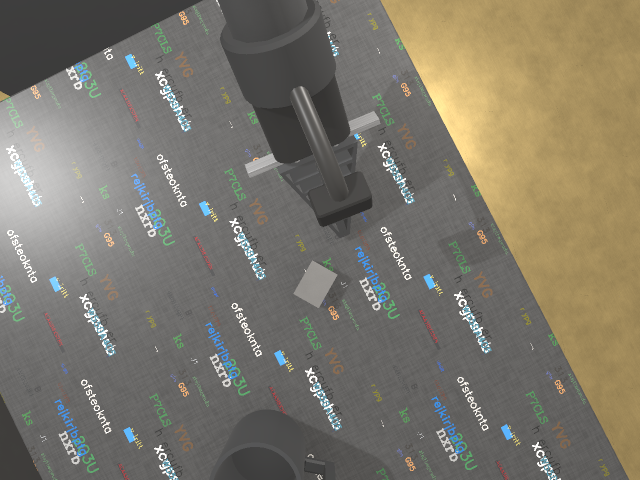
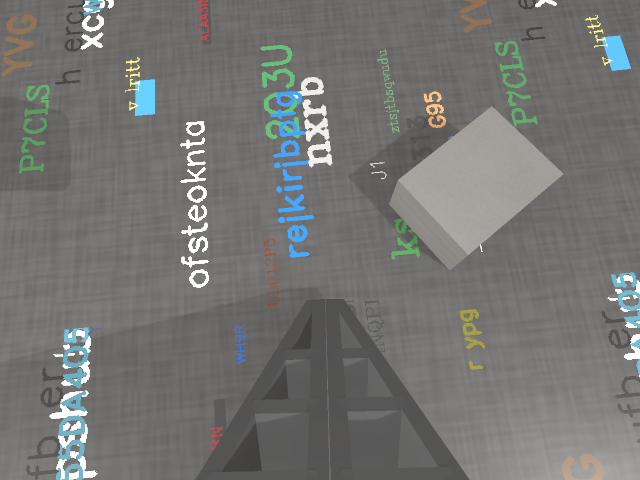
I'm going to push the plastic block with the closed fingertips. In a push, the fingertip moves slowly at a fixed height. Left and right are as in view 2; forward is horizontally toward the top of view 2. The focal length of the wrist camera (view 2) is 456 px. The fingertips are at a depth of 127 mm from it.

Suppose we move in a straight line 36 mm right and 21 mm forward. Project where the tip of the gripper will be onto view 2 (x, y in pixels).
(447, 240)

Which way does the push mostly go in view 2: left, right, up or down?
right

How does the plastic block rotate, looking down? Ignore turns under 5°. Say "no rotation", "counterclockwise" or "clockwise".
counterclockwise
